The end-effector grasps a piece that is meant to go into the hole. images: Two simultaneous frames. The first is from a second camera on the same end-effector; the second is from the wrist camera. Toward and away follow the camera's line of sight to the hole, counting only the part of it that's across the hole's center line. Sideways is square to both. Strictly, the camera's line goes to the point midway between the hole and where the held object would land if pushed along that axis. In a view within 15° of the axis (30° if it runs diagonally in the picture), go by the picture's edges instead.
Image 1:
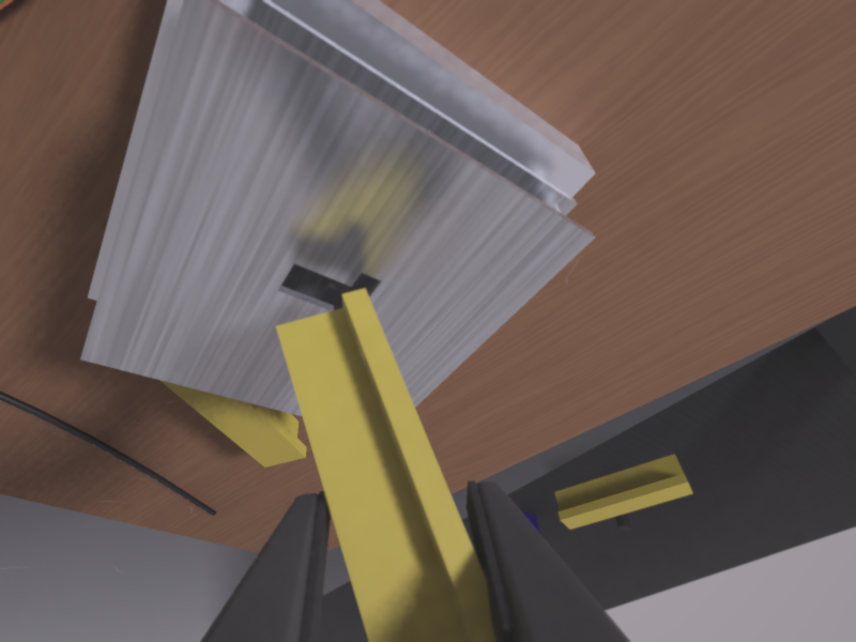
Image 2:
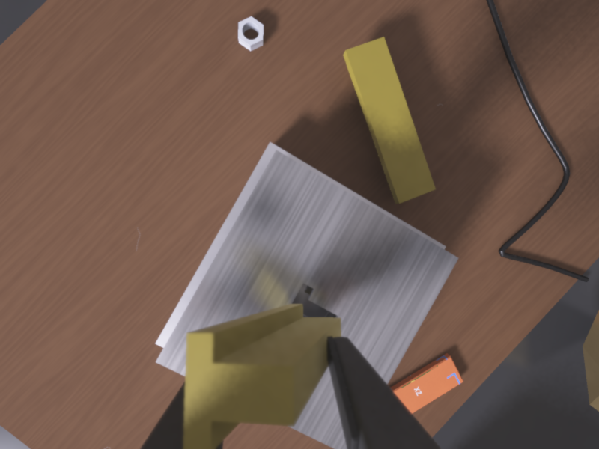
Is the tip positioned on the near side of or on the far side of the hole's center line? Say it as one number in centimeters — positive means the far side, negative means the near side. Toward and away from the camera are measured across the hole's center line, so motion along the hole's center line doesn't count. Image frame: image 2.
0.17
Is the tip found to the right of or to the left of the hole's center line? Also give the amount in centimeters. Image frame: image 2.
left, 0.12 cm
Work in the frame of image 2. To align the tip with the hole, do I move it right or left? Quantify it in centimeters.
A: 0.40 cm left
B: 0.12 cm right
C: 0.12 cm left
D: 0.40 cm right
B
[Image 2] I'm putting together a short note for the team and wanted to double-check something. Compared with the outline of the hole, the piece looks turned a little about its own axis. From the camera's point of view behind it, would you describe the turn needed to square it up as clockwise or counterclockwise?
Clockwise
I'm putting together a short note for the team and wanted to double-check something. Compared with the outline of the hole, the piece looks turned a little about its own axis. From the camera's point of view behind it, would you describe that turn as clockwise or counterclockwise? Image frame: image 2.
Counterclockwise
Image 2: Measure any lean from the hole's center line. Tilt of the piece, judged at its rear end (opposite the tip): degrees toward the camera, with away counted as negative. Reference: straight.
17.7°
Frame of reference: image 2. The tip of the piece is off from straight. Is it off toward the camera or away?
away
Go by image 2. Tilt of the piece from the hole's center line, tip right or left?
right
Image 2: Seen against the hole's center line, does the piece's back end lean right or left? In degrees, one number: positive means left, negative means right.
12.2
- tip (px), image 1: [323, 325]
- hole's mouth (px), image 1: [325, 292]
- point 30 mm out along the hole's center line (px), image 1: [318, 386]
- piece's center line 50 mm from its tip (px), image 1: [396, 532]
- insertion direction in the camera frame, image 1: [-0.10, -0.73, 0.68]
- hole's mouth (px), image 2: [312, 315]
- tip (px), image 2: [315, 330]
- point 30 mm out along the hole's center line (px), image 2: [323, 340]
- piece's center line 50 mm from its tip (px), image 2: [283, 356]
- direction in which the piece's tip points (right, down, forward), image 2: [0.20, 0.14, 0.97]
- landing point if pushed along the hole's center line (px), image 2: [311, 319]
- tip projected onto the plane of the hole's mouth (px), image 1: [326, 287]
